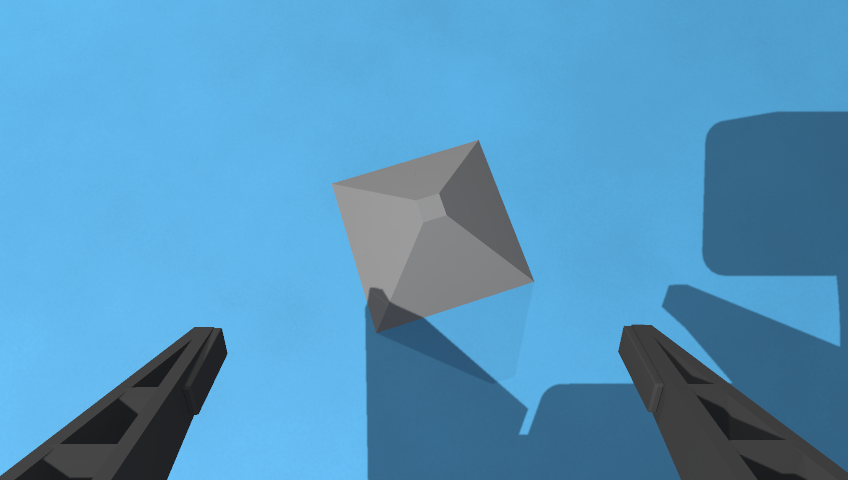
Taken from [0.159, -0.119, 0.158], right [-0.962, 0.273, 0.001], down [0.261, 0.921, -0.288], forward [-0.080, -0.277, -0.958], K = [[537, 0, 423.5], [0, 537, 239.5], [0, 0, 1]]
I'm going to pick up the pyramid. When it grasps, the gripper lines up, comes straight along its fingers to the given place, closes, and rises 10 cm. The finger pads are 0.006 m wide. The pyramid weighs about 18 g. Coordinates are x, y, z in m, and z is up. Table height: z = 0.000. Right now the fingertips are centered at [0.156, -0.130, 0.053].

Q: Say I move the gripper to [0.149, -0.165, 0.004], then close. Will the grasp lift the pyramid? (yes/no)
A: no

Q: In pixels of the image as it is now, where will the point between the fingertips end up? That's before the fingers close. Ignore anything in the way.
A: [412, 236]

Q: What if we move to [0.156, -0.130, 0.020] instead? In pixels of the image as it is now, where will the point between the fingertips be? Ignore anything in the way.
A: [423, 353]

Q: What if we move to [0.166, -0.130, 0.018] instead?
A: [383, 366]

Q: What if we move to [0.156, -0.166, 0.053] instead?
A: [376, 173]

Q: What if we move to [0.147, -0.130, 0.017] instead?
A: [454, 345]

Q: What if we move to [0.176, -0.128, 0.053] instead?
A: [319, 380]

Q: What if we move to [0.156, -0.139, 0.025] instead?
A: [413, 318]

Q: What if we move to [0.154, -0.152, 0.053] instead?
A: [401, 232]
